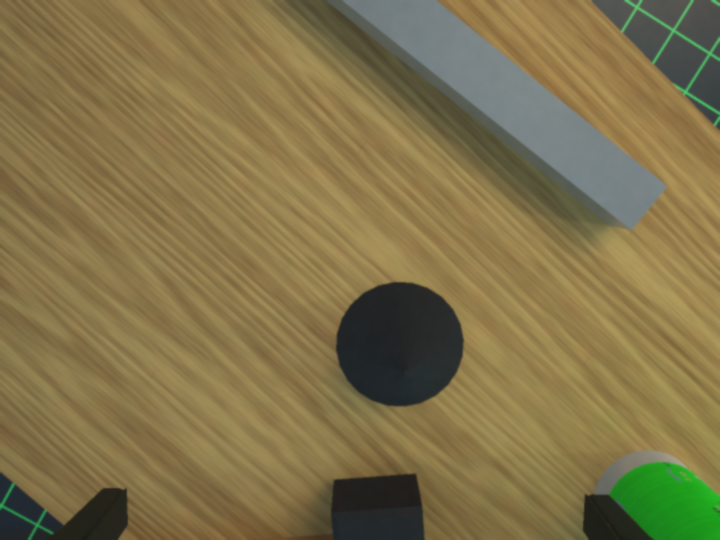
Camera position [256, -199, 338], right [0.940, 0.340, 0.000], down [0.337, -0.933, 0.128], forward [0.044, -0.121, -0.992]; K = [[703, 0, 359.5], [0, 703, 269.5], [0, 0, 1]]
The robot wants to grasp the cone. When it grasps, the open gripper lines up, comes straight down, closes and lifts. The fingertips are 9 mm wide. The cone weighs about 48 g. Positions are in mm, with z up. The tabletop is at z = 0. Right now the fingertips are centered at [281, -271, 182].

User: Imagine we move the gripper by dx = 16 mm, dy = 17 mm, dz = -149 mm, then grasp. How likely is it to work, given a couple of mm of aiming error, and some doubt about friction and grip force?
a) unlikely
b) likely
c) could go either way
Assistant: a

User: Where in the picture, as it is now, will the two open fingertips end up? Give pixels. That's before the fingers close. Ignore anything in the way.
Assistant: [285, 327] and [526, 331]

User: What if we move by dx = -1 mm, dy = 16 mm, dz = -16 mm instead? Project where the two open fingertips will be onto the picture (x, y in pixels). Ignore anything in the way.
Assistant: [164, 419] and [583, 424]

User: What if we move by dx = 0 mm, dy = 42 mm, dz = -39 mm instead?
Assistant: [217, 309] and [596, 314]

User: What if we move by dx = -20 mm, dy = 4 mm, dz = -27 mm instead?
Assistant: [94, 424] and [489, 429]
